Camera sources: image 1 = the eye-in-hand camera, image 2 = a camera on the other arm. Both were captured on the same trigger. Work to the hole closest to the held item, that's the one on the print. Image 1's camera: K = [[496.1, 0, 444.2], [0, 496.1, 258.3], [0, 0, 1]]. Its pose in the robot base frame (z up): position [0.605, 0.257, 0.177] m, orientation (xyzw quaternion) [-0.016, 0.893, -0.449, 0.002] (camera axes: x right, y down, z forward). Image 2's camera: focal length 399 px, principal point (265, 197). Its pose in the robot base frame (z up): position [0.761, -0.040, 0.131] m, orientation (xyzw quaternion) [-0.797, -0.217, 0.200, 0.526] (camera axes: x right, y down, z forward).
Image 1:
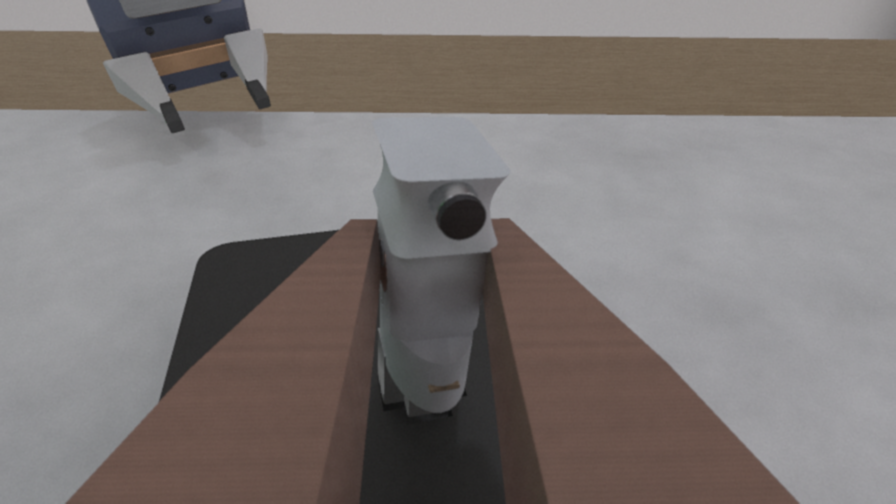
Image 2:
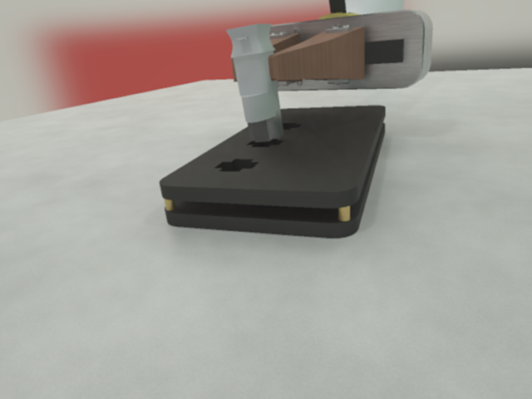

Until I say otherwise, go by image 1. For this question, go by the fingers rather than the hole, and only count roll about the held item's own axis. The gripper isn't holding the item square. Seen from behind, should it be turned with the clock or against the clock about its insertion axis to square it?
It should be turned with the clock.

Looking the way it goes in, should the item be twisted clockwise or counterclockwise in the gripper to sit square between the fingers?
It should be twisted clockwise in the gripper.

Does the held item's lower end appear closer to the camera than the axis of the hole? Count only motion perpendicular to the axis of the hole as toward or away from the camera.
Yes

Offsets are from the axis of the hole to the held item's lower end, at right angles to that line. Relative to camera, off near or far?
Near

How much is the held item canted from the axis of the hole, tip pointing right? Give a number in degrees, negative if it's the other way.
-4

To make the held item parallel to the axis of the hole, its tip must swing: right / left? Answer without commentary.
Right

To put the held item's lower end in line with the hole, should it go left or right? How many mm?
0.8 mm right
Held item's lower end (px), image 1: (418, 384)
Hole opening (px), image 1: (421, 385)
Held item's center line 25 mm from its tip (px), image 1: (423, 314)
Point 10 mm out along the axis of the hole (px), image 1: (421, 360)
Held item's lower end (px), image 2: (267, 138)
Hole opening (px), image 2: (265, 142)
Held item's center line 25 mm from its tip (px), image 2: (261, 99)
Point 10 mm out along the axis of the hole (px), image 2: (263, 127)
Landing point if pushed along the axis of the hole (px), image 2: (267, 141)
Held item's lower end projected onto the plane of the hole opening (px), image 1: (418, 390)

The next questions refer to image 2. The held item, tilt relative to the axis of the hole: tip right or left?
Right

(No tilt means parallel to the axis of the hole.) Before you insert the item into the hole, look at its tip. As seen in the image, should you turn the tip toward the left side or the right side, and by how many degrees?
The left side, 4 degrees
